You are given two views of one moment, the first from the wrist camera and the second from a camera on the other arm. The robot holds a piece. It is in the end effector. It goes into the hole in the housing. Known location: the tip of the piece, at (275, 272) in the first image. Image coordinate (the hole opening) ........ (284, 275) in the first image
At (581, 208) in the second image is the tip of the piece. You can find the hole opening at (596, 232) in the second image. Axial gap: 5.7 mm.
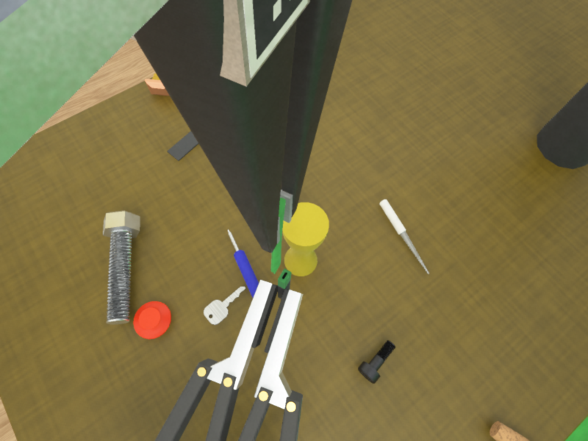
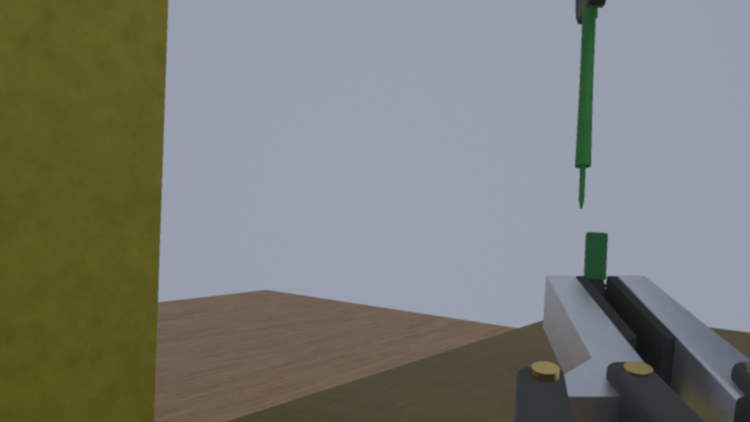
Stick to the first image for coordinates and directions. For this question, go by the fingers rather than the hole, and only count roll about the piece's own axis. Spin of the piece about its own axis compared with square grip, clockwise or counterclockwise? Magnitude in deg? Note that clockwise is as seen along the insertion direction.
0°

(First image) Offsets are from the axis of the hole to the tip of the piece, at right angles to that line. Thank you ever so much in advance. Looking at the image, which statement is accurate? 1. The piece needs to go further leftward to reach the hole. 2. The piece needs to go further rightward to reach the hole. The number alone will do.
2

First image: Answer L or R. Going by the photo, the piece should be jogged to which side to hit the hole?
R

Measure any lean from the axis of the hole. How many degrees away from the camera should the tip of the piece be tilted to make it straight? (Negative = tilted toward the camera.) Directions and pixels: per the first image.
2°

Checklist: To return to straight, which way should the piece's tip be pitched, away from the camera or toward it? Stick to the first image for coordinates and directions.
The tip should be pitched 2° away from the camera.
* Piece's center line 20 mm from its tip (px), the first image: (276, 257)
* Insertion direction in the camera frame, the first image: [-0.04, 0.43, 0.90]
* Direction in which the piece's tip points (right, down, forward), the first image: [-0.06, 0.46, 0.88]
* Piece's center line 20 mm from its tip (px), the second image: (584, 127)
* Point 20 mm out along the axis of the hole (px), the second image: (600, 151)
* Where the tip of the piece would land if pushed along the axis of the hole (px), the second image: (580, 231)
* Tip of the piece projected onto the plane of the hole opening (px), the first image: (275, 275)
